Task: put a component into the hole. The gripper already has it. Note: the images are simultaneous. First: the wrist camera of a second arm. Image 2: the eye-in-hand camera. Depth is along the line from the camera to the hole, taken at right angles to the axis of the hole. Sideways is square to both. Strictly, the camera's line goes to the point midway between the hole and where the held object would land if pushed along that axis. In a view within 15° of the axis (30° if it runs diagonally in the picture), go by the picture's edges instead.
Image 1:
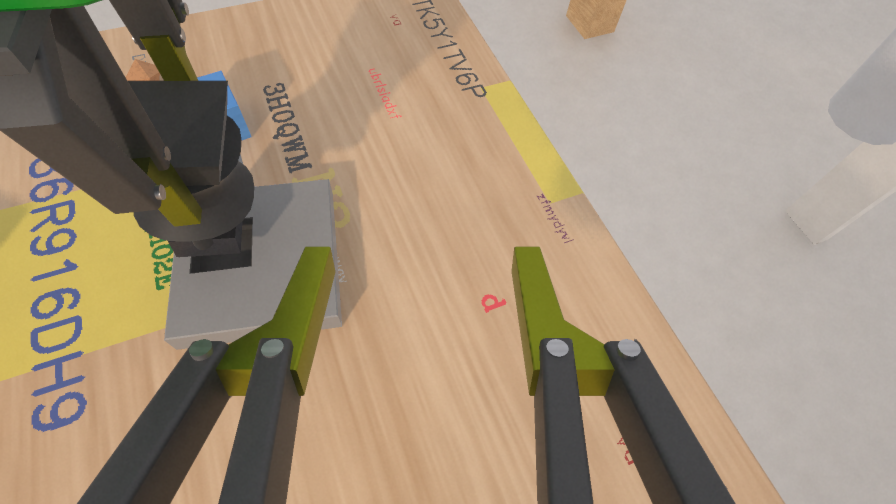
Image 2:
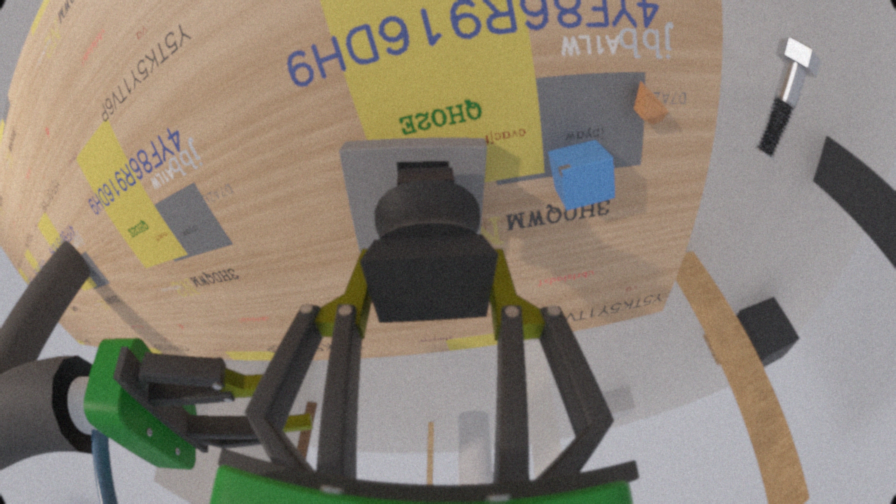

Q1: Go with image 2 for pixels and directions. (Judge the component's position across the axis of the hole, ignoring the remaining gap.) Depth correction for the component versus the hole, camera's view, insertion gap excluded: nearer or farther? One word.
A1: farther

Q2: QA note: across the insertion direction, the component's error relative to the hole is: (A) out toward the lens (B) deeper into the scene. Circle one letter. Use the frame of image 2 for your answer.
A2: A

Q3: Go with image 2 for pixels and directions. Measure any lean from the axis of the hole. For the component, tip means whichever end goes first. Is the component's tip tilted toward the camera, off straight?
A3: Yes.

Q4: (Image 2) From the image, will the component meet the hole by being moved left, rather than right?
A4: Yes

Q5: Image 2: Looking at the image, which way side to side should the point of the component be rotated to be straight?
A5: Right

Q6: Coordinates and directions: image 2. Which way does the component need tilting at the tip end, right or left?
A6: Right

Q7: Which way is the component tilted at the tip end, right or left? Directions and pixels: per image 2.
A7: Left
